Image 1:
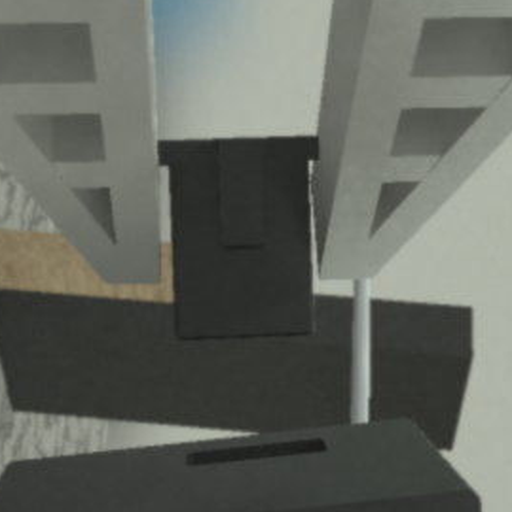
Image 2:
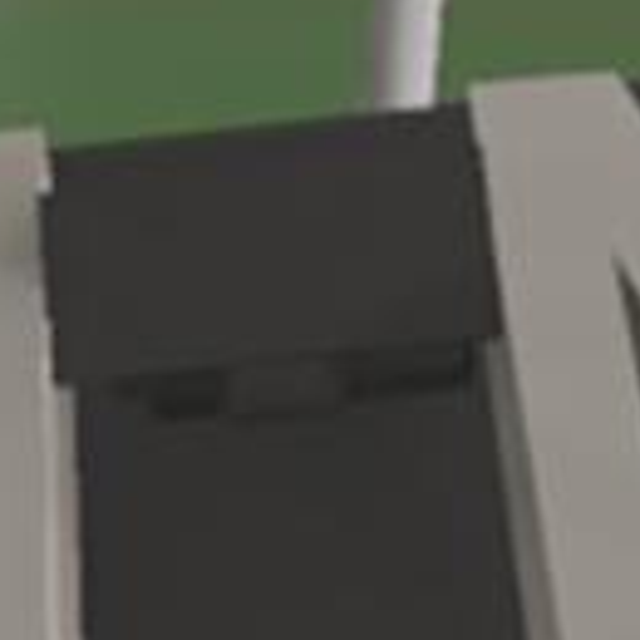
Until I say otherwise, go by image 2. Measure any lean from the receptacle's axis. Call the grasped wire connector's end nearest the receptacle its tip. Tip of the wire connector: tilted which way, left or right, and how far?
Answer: 4° to the left
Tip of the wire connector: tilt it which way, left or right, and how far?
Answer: 4° to the right
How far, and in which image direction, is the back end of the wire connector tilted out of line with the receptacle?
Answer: 4° to the right
